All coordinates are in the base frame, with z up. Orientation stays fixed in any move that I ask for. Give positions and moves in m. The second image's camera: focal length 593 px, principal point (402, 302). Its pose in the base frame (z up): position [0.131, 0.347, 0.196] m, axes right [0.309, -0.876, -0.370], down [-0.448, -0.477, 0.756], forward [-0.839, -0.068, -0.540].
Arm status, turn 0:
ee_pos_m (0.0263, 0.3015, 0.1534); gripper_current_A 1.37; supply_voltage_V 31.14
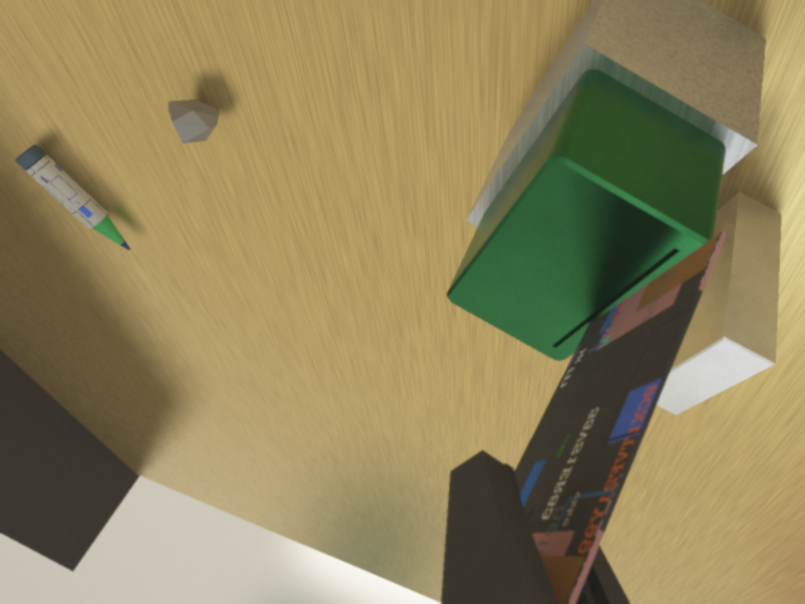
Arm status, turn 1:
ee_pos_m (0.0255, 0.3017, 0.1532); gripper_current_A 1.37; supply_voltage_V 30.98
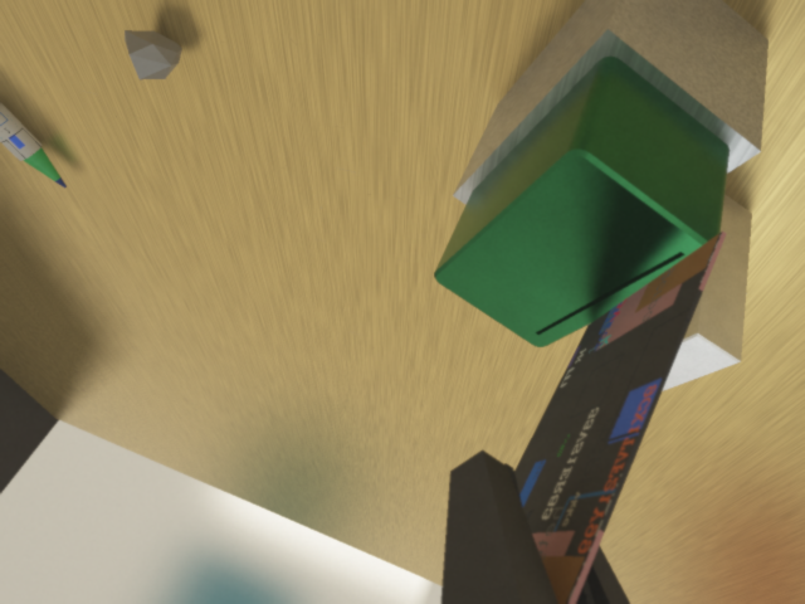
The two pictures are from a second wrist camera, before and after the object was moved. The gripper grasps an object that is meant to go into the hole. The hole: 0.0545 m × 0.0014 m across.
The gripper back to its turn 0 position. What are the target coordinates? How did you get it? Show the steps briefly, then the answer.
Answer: Now at (0.0255, 0.3017, 0.1532)
Move by (0.0008, -0.0002, 0.0002)
x: 0.0255 + 0.0008 = 0.0263
y: 0.3017 - 0.0002 = 0.3015
z: 0.1532 + 0.0002 = 0.1534
Final answer: (0.0263, 0.3015, 0.1534)

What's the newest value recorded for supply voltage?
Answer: 30.98 V
